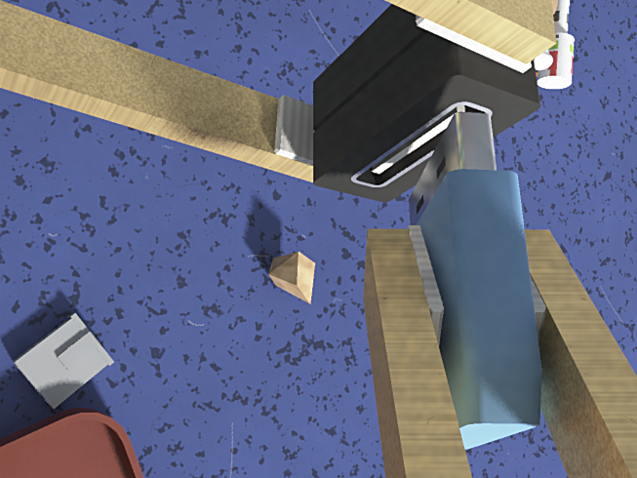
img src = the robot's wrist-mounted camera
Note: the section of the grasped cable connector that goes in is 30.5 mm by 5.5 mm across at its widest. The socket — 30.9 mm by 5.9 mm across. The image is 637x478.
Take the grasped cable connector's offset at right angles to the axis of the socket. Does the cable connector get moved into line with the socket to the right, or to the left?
left

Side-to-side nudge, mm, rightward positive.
-5 mm

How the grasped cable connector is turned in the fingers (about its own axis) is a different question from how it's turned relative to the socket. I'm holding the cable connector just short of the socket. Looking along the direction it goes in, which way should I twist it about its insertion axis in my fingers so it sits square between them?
Counterclockwise

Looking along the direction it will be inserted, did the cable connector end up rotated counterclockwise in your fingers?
No

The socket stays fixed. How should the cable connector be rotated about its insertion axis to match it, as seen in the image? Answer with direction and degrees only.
clockwise 24 degrees

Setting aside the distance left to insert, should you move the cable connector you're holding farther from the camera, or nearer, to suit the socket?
Farther

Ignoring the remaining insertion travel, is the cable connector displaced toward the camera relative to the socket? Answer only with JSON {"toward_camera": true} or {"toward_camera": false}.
{"toward_camera": true}

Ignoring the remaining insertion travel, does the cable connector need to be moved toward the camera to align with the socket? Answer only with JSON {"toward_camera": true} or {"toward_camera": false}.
{"toward_camera": false}
